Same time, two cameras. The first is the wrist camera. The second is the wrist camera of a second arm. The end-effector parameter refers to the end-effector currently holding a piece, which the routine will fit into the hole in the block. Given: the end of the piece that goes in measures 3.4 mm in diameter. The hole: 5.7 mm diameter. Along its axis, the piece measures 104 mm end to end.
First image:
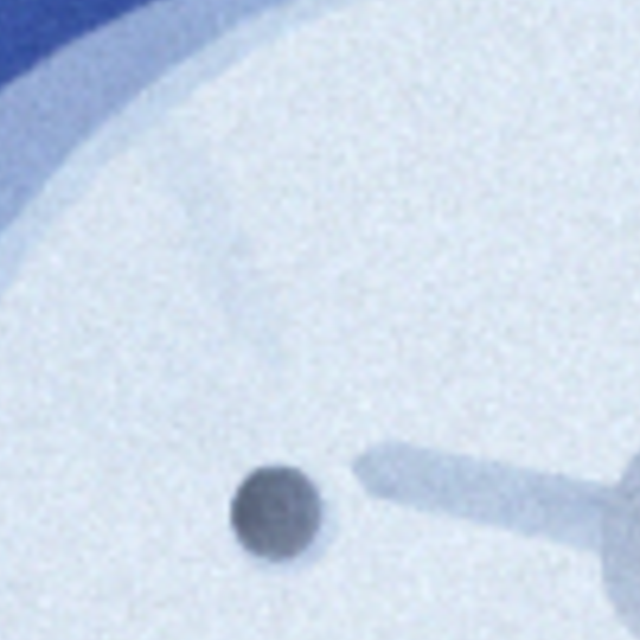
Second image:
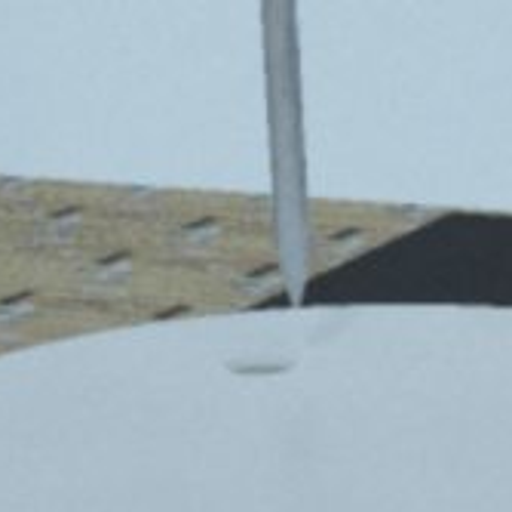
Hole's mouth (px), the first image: (281, 513)
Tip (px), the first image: (352, 462)
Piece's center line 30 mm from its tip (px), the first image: (597, 518)
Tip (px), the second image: (296, 307)
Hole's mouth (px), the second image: (260, 364)
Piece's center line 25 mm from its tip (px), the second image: (280, 40)
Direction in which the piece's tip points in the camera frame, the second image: [0.03, 0.91, 0.40]
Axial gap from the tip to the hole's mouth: 5 mm
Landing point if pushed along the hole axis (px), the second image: (299, 360)
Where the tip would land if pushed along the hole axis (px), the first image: (316, 454)
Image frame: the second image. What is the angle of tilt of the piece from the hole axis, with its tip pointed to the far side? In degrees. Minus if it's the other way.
0
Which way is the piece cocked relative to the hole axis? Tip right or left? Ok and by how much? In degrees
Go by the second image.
0 degrees
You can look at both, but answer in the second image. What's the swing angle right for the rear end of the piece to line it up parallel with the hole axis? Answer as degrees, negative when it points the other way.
0
